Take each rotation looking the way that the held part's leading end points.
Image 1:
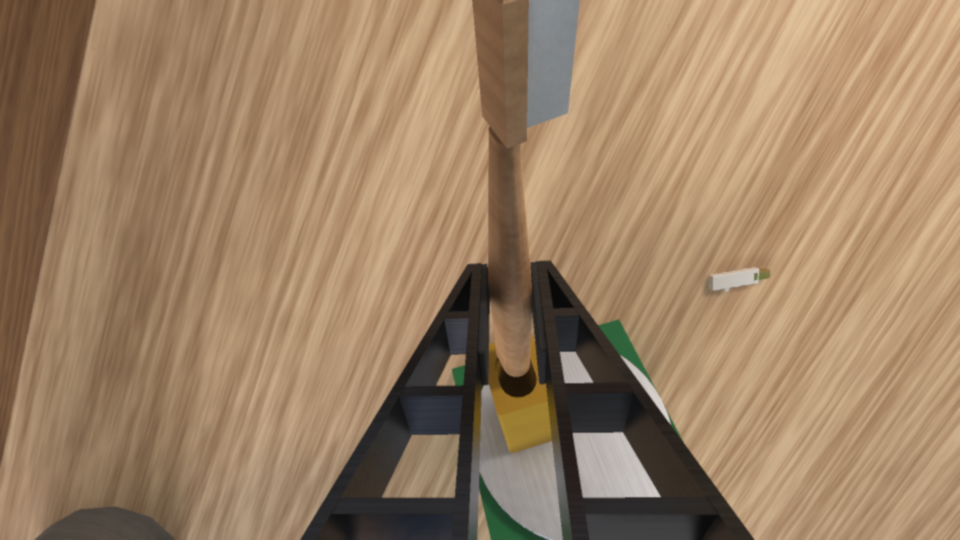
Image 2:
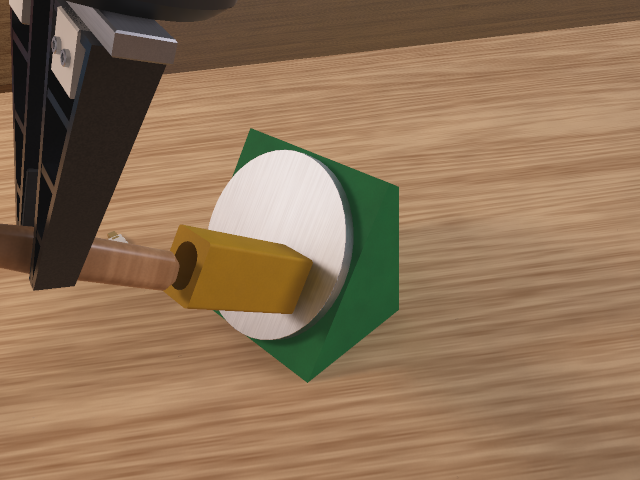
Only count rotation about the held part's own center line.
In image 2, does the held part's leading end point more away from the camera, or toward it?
Away
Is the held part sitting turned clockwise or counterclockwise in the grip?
Counterclockwise
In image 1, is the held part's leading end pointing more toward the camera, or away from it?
Away
